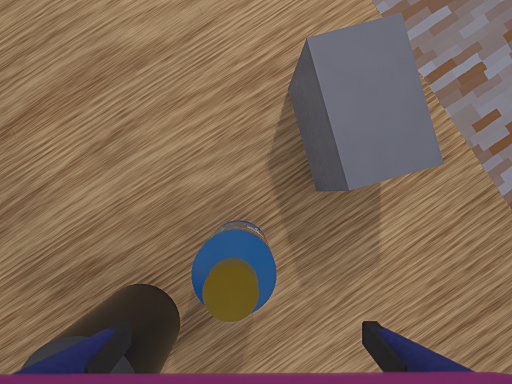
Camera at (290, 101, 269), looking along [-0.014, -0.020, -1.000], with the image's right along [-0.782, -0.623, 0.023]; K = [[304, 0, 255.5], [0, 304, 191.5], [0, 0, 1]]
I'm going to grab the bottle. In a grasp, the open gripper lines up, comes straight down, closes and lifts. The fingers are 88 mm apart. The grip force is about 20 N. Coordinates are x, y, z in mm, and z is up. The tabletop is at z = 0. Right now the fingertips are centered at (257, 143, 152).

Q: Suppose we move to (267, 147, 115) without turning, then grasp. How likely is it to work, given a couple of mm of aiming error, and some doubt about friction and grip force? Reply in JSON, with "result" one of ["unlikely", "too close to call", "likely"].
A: {"result": "likely"}

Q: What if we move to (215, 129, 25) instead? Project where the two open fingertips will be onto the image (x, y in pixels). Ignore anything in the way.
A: (244, 278) and (354, 278)
